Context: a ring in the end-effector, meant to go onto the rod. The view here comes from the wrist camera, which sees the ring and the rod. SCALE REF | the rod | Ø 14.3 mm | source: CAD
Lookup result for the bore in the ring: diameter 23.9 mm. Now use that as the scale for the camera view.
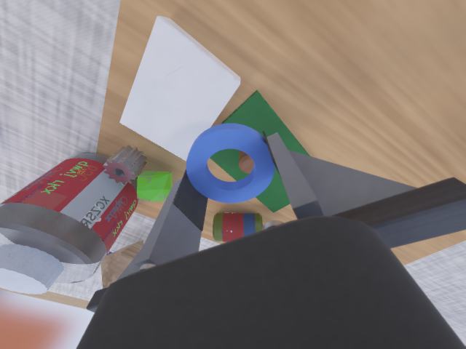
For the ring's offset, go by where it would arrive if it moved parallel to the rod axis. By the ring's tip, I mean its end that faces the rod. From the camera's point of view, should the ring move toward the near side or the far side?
Toward the far side.

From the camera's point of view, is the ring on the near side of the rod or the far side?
The near side.

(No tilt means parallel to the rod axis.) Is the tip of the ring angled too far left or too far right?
Too far left

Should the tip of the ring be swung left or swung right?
It should be swung right.
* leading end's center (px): (230, 163)
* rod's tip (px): (249, 166)
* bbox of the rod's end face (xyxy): [241, 159, 257, 172]
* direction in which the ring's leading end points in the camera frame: [0.00, -0.58, 0.82]
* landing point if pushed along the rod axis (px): (232, 144)
